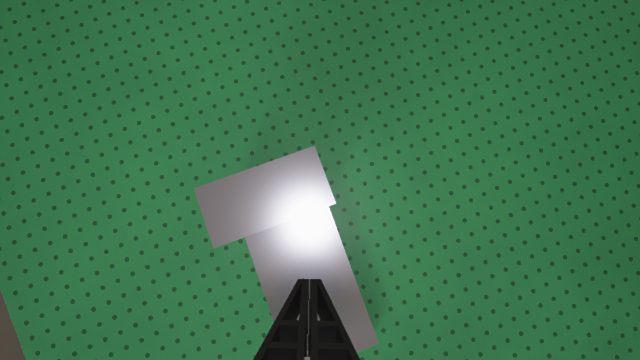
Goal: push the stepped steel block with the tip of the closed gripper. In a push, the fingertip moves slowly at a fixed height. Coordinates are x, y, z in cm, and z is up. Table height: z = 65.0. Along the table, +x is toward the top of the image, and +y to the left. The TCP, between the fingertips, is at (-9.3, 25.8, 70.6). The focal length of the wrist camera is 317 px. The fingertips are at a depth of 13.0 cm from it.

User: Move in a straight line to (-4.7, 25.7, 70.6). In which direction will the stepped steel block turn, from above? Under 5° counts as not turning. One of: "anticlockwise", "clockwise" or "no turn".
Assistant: anticlockwise

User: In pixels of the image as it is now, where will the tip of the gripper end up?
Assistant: (311, 181)

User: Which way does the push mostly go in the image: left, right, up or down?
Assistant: up

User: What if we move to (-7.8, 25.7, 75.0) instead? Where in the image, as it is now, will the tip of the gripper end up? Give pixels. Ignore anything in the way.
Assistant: (314, 278)

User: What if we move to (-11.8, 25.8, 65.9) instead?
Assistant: (309, 316)

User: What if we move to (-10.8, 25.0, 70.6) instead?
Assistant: (328, 332)

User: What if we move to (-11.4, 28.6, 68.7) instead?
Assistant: (250, 328)

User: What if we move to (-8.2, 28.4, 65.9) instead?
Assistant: (264, 251)

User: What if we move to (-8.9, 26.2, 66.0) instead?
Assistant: (302, 264)
